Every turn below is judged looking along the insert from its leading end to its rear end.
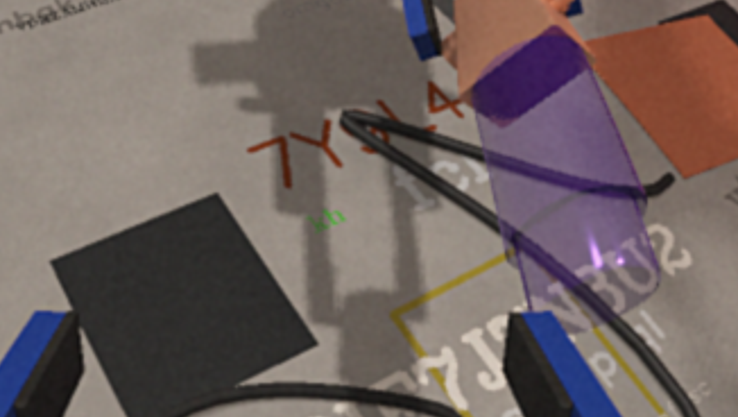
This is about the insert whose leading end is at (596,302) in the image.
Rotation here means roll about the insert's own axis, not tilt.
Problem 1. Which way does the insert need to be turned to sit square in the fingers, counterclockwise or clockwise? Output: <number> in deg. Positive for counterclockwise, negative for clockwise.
-27
